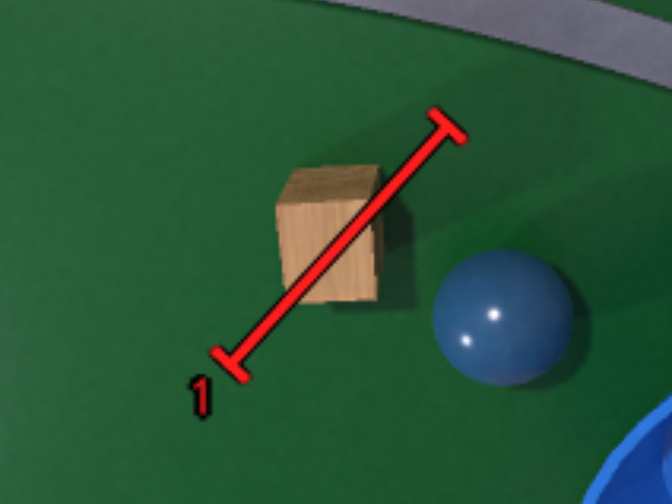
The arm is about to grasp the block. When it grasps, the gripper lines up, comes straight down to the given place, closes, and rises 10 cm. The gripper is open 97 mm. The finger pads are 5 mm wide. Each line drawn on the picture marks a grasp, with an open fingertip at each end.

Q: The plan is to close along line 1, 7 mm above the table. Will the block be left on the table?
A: Yes
